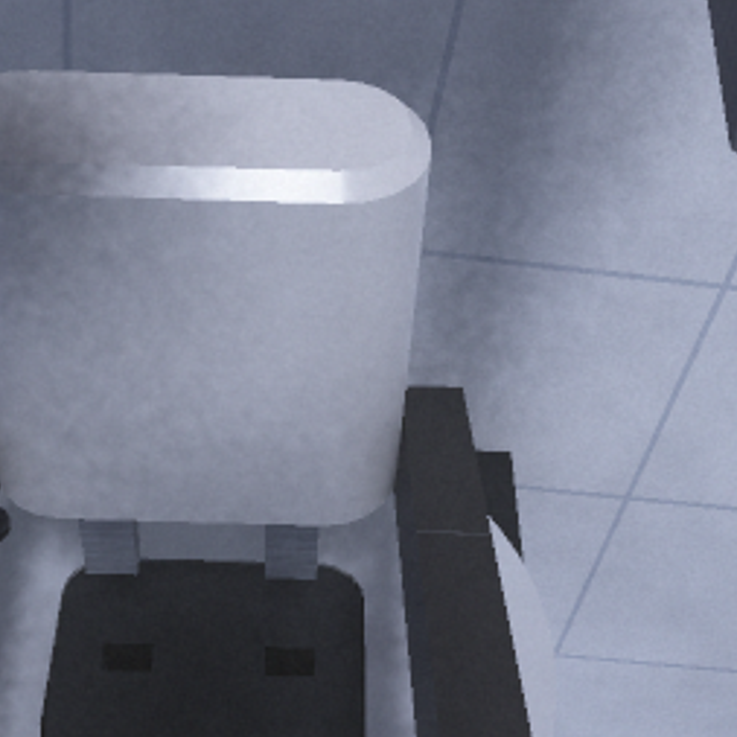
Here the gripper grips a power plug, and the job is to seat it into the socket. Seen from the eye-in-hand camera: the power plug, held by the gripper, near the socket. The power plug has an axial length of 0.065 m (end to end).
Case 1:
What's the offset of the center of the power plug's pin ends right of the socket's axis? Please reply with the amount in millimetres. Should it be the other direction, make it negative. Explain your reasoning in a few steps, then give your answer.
Leading end at (202, 566), socket at (208, 659)
Gap along the axis ≈ 20.7 mm
Pushed straight in, it lands at (207, 660)
Its miss has a component of 1.1 px left
Scale that way ≈ 7.42 px/mm
Offset = 1.1 / 7.42 = 0.1 mm
Answer: -0.1

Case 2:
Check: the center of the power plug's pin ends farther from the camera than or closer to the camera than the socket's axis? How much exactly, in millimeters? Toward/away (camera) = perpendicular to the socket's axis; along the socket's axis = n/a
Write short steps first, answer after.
Leading end at (202, 566), socket at (208, 659)
Gap along the axis ≈ 20.7 mm
Pushed straight in, it lands at (207, 660)
Its miss has a component of 0.9 px closer to the camera
Scale that way ≈ 6.17 px/mm
Offset = 0.9 / 6.17 = 0.1 mm
Answer: closer, 0.1 mm

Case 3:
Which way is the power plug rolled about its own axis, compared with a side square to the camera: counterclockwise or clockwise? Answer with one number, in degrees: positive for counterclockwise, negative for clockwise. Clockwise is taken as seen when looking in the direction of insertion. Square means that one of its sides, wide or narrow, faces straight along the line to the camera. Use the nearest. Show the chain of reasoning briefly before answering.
Across its leading end, its midline runs from (88, 562) to (316, 569)
Square to the camera, that would run from (87, 572) to (315, 559)
So it's rolled about 6° clockwise
Answer: -6

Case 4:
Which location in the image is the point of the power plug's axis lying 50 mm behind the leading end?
(186, 251)

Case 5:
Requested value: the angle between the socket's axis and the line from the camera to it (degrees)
34°

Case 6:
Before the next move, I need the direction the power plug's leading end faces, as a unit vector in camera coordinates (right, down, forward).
[-0.03, 0.67, 0.74]

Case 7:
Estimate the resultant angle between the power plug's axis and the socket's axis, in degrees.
0°
